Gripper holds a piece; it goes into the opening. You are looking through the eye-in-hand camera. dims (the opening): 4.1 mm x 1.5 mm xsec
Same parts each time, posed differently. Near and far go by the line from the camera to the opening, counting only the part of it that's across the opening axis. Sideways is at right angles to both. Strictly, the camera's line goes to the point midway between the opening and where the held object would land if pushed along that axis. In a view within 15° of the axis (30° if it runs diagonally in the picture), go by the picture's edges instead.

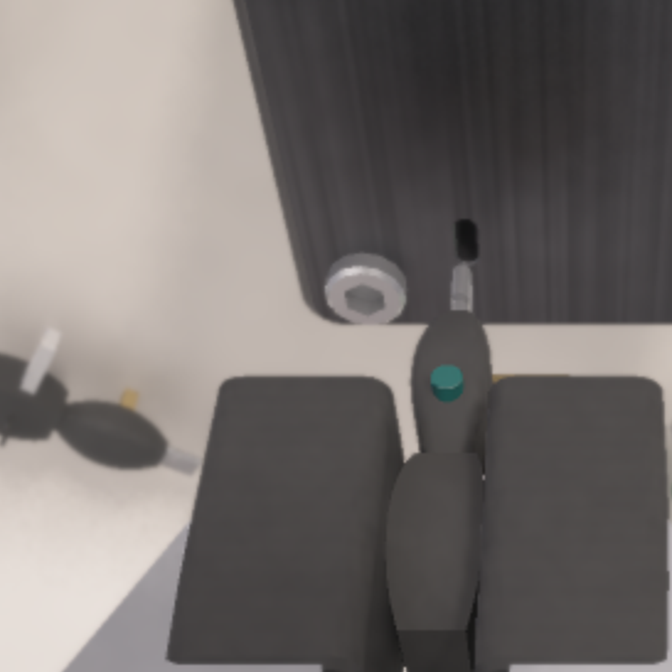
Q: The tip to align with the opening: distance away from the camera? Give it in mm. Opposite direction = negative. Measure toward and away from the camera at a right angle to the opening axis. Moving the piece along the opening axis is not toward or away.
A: 0
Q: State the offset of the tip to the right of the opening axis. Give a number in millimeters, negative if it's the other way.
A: 0
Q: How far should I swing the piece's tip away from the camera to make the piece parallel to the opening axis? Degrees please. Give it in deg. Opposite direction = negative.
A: 0
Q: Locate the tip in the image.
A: (463, 283)
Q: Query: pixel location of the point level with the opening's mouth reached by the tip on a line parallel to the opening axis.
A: (466, 242)
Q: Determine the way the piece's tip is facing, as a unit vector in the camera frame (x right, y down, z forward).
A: [0.00, -0.82, 0.58]

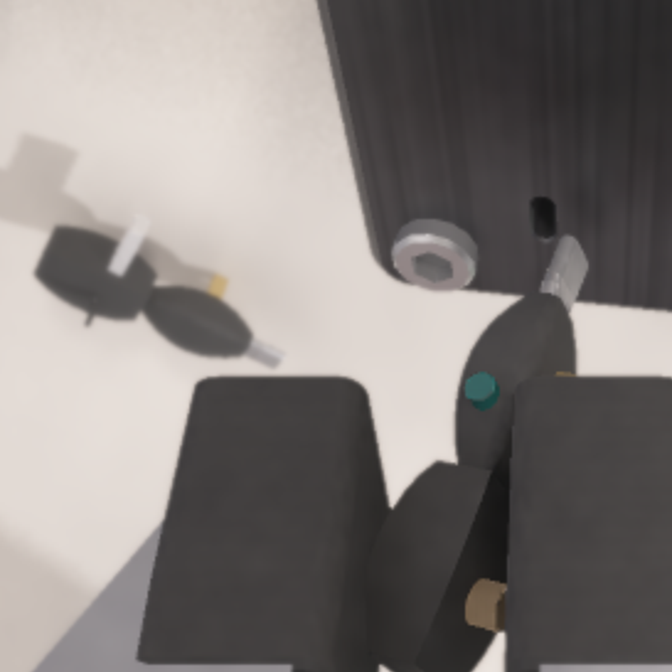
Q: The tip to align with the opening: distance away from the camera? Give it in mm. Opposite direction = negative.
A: 0
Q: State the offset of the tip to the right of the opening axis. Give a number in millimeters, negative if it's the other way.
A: 3
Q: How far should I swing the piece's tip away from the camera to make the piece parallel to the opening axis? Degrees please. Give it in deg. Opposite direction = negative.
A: 12
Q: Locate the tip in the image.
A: (575, 251)
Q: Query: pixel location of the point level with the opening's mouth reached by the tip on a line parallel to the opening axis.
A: (579, 227)
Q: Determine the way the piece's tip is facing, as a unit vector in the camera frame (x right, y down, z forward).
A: [0.33, -0.89, 0.30]

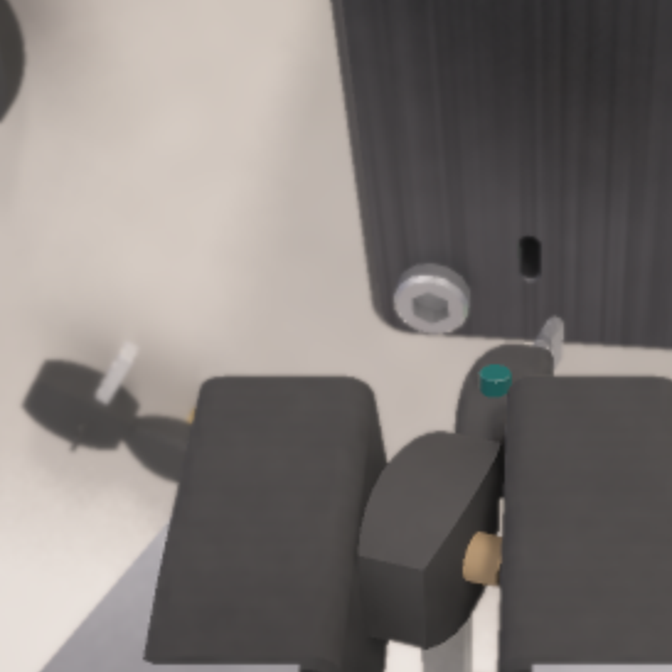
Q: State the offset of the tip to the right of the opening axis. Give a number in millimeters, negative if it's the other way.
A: 3
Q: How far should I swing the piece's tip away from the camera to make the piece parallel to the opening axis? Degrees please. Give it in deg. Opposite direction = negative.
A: -10
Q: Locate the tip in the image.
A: (555, 338)
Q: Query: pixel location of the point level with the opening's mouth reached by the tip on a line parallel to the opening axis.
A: (565, 261)
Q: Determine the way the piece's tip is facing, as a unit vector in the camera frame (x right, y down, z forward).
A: [0.28, -0.60, 0.75]

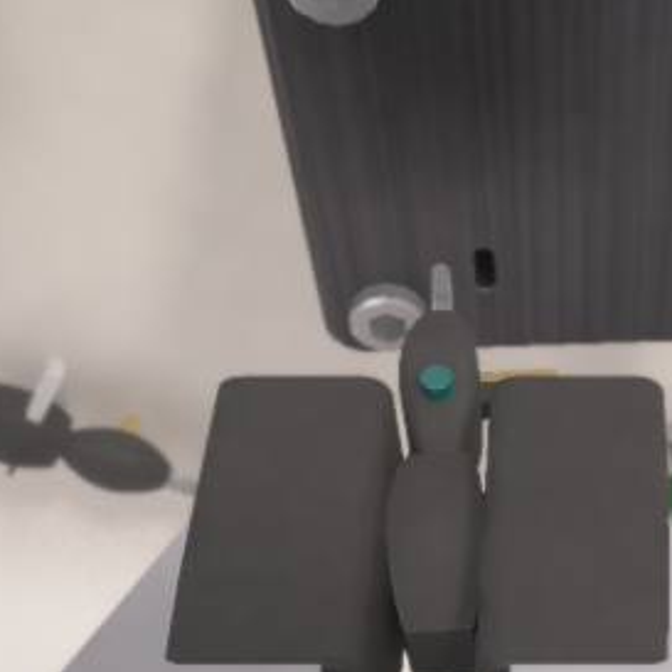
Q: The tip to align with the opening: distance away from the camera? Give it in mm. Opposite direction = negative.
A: 4
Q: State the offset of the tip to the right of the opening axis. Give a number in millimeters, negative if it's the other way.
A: -3
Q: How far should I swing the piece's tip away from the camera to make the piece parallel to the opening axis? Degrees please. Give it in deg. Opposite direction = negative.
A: 0
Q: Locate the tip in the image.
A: (442, 282)
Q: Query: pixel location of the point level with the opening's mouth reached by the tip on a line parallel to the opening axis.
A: (443, 226)
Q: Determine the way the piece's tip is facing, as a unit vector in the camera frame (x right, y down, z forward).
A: [-0.06, -0.82, 0.57]

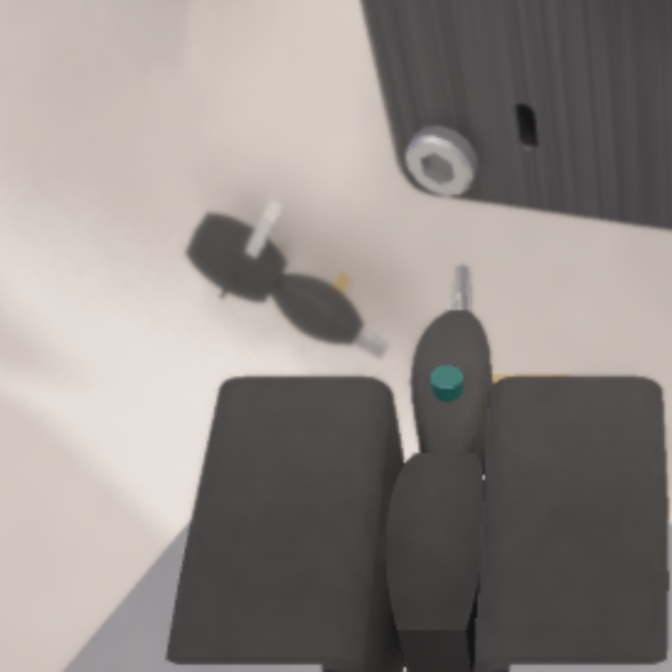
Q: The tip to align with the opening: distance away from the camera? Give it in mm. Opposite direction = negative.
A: 3
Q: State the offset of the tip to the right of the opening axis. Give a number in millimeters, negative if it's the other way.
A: 1
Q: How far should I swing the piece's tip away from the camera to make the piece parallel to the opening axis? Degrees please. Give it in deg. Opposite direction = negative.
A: -8
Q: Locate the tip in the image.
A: (463, 283)
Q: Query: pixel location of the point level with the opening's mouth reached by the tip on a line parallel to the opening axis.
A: (553, 114)
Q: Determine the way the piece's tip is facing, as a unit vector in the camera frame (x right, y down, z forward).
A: [0.00, -0.82, 0.58]

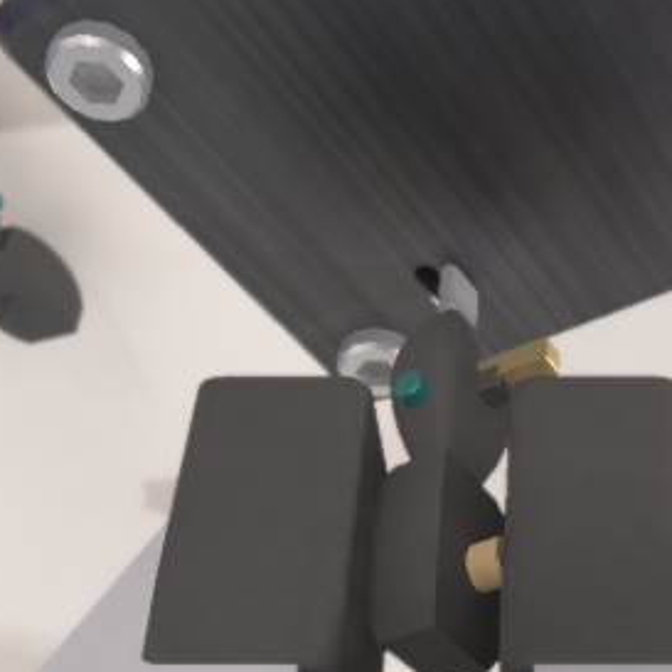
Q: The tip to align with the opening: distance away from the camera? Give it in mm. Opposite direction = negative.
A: 1
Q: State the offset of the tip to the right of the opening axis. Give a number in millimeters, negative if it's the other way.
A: 2
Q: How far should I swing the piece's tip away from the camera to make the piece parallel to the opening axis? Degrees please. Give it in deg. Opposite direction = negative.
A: 0
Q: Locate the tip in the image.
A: (459, 282)
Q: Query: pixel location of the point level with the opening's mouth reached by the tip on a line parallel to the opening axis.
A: (460, 276)
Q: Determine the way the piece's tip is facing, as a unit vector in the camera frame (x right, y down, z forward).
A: [0.00, -0.82, 0.57]

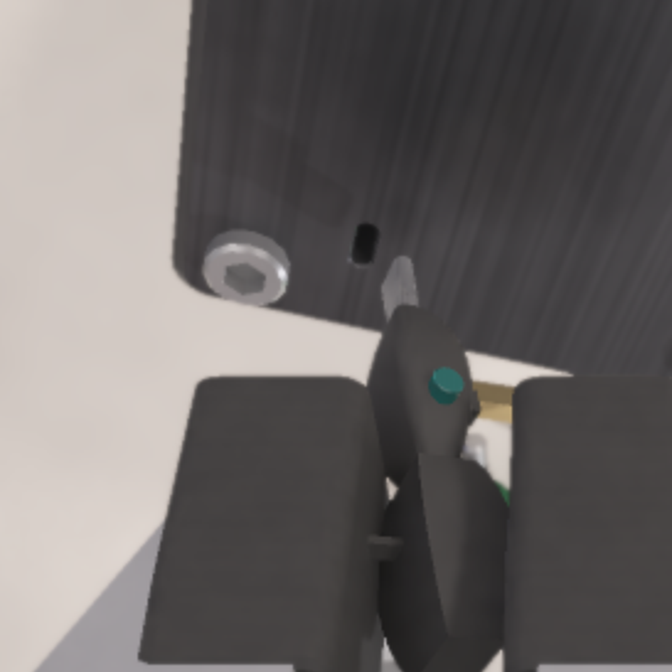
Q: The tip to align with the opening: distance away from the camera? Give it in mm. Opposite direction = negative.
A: 1
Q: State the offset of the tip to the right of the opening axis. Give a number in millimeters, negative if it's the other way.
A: 2
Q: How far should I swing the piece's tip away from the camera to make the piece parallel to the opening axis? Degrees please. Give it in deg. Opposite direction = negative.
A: 1
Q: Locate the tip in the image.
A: (396, 274)
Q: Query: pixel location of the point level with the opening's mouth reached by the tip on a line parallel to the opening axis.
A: (399, 244)
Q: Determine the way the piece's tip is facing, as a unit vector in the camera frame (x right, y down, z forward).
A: [-0.19, -0.84, 0.50]

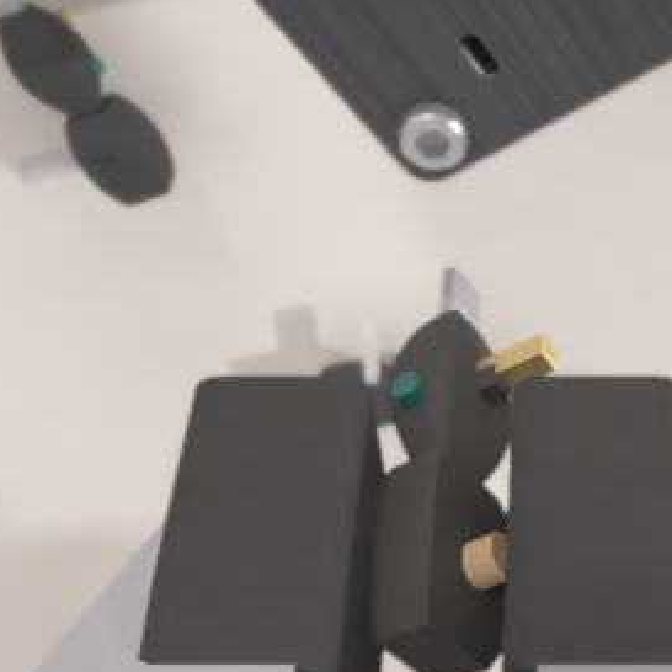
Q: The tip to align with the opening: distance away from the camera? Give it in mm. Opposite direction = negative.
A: 0
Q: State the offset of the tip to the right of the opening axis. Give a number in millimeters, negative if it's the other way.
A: 0
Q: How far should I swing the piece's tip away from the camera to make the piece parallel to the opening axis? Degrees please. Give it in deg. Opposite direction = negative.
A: 0
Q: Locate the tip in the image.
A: (461, 284)
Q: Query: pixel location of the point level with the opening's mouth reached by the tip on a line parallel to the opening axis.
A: (480, 56)
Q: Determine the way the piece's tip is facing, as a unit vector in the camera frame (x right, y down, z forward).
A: [0.00, -0.81, 0.58]
